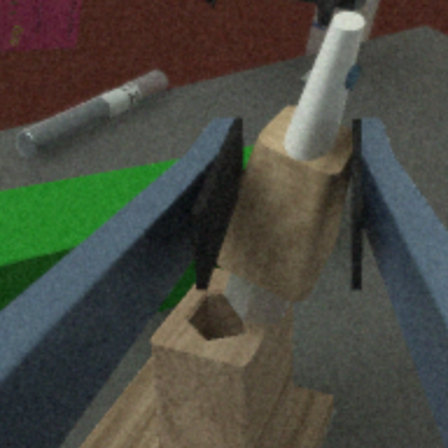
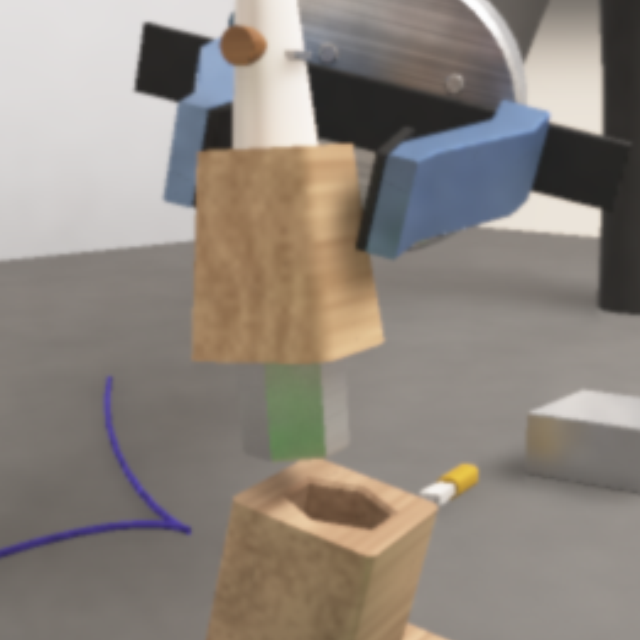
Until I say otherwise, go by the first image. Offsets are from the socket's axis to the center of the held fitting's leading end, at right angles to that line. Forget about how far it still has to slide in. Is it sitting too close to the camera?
Yes
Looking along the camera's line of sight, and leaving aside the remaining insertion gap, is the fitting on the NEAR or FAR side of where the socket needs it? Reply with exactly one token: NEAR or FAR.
NEAR
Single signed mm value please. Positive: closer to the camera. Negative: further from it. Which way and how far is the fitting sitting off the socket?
5
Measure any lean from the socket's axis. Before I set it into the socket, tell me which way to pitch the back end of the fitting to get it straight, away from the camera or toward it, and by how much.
Away from the camera by 10°
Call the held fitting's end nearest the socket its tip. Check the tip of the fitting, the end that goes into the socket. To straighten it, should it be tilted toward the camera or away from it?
Toward the camera
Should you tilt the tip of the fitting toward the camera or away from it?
toward
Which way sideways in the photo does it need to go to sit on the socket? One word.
left
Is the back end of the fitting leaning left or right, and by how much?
Right, 15°
